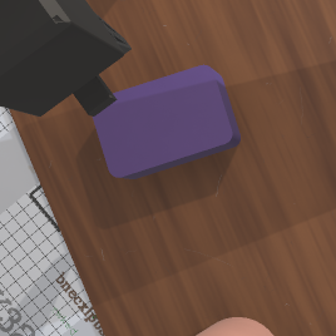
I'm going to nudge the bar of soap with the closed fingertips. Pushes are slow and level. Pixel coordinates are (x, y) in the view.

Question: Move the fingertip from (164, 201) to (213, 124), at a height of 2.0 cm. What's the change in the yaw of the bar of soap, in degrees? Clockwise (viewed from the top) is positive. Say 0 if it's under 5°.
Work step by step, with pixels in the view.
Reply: In the view, it goes mostly up.
The center of mass is at (167, 123). Projected to the push's height, it's at (163, 121).
The push's line passes right of the center of mass.
Pushing up, right of the center of mass, turns it counterclockwise.
Answer: -22
